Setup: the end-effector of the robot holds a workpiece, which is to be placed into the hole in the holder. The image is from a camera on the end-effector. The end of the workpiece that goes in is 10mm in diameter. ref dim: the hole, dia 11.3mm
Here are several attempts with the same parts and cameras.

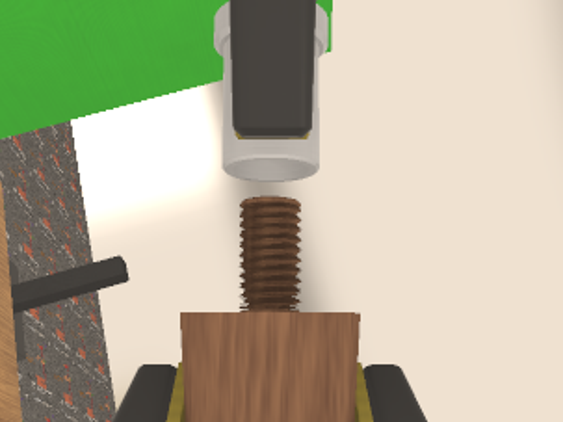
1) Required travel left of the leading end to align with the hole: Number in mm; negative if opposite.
-0.1
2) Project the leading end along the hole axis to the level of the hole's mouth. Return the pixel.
(270, 186)
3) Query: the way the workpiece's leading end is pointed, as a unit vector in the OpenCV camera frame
[0.00, -0.98, 0.19]
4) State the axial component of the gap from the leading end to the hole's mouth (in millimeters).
2.7 mm

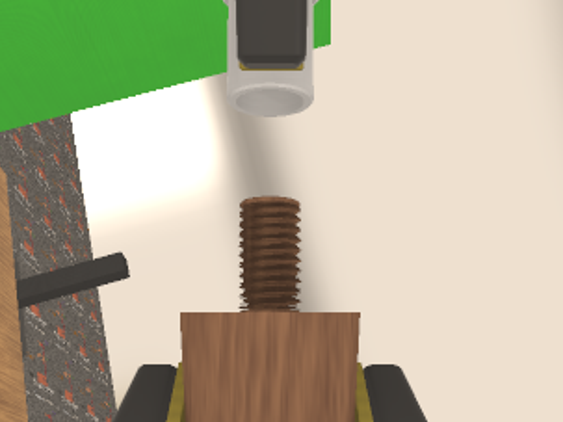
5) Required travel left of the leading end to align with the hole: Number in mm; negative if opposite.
0.0
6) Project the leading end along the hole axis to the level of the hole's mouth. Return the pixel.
(270, 102)
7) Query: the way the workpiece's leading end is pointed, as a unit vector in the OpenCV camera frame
[0.00, -0.98, 0.20]
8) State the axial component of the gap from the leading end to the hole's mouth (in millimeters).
16.8 mm
